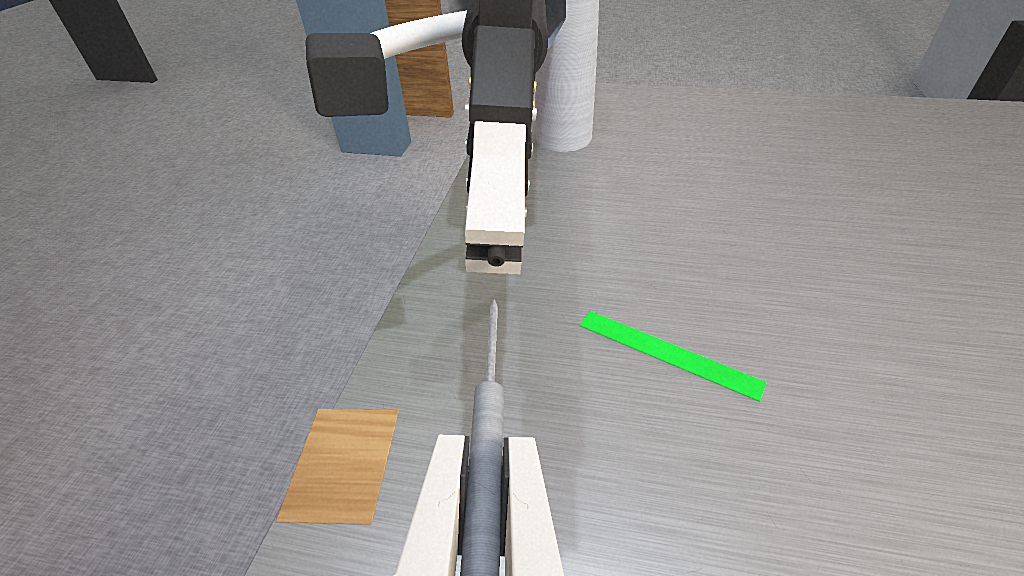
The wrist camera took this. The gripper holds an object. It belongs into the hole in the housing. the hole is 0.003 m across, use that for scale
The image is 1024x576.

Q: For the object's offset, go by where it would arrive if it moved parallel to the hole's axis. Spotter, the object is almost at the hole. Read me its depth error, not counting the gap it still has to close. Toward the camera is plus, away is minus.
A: -3 mm
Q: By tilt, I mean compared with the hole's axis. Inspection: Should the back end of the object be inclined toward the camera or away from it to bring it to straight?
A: The back end should be inclined 7° away from the camera.
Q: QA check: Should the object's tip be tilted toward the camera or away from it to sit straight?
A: The tip should be tilted 7° toward the camera.
